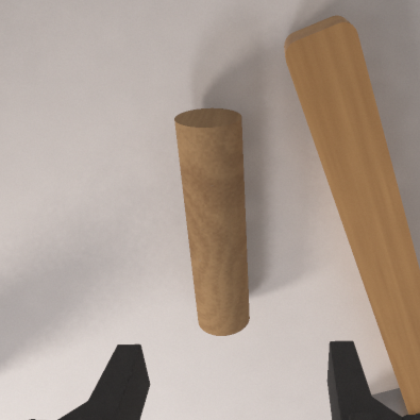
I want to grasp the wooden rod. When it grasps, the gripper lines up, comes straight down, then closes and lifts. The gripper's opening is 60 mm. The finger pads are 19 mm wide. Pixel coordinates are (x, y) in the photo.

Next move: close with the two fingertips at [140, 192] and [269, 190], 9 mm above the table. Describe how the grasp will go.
It's held firmly, and lifts cleanly.
